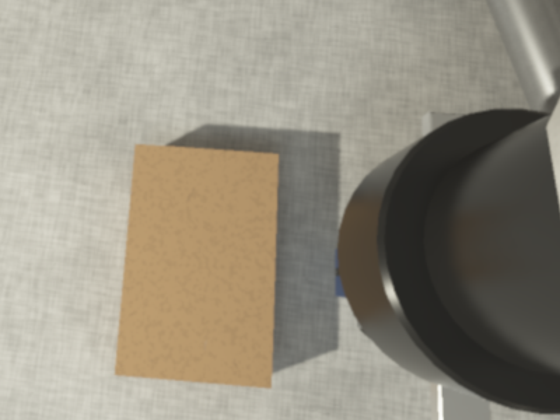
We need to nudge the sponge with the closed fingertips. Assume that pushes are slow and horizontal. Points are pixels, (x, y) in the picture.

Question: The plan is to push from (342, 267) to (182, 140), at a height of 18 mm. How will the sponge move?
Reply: It slides, and turns counterclockwise by about 40° (seen from above).
